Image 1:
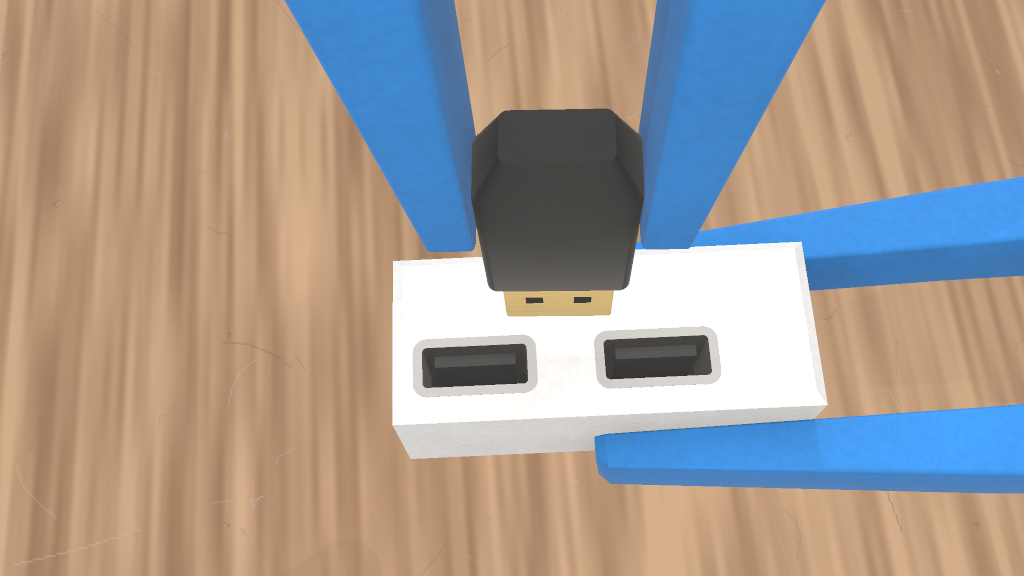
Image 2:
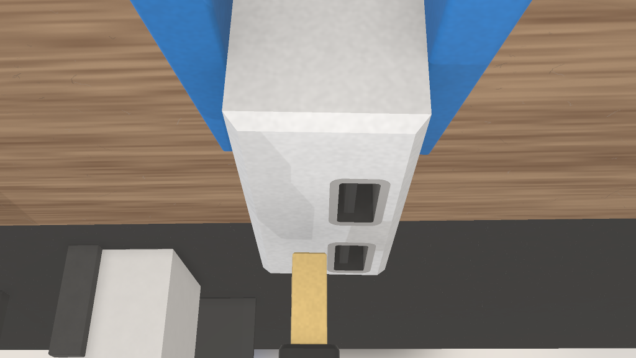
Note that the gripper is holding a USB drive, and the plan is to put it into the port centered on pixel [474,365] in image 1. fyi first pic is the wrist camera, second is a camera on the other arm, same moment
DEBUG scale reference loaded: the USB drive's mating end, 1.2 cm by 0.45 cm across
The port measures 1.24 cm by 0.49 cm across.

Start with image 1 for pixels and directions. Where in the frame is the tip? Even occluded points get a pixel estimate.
(558, 298)
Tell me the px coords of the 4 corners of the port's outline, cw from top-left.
(422, 348), (526, 343), (528, 383), (422, 388)
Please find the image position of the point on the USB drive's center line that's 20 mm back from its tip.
(557, 229)
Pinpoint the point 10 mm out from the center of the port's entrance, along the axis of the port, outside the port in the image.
(469, 338)
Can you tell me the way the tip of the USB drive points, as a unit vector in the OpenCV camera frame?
[0.05, 0.35, 0.94]
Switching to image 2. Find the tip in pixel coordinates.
(308, 265)
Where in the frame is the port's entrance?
(350, 258)
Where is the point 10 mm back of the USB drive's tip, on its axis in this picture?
(307, 337)
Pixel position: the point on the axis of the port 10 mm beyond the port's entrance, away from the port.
(350, 322)
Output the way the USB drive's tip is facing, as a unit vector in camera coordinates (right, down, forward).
[0.00, -0.91, 0.41]
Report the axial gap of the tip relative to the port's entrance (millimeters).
4
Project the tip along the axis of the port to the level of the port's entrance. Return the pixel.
(309, 235)
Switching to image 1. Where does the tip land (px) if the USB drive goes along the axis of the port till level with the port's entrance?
(557, 311)
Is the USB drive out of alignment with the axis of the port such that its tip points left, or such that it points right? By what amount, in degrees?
1 degree right
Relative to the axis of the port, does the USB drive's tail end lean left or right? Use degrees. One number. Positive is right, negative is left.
-1
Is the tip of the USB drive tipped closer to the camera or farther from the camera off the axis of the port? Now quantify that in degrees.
1 degree farther
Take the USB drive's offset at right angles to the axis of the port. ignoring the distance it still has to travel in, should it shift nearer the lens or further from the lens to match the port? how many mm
nearer the lens, 6 mm
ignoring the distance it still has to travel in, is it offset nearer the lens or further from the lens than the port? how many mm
further from the lens, 6 mm
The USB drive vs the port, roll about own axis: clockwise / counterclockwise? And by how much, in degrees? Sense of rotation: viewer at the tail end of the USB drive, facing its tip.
3 degrees clockwise
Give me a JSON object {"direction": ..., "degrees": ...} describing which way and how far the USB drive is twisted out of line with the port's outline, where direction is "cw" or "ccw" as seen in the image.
{"direction": "cw", "degrees": 3}
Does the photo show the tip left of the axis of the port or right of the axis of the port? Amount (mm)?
10 mm right
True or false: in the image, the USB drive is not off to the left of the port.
True
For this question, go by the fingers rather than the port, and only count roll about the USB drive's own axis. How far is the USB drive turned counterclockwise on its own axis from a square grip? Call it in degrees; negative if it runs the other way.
0
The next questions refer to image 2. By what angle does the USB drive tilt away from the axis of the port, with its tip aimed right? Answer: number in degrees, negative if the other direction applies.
-1
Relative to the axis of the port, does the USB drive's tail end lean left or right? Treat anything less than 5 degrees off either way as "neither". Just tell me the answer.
neither
